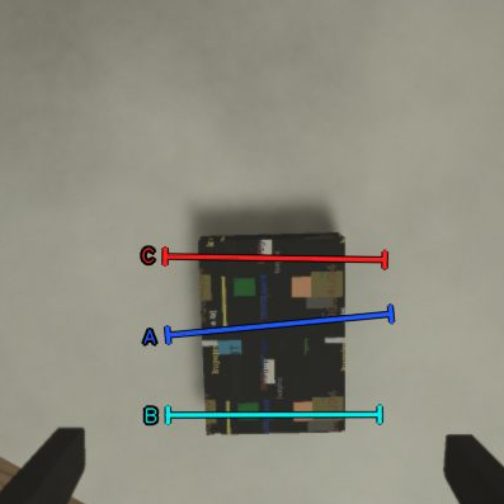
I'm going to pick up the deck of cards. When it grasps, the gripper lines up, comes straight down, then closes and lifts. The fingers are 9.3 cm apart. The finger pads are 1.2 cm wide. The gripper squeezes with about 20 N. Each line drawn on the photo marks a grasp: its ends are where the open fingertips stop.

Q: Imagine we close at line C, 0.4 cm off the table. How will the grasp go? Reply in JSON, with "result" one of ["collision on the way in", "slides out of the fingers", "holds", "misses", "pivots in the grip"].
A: {"result": "holds"}
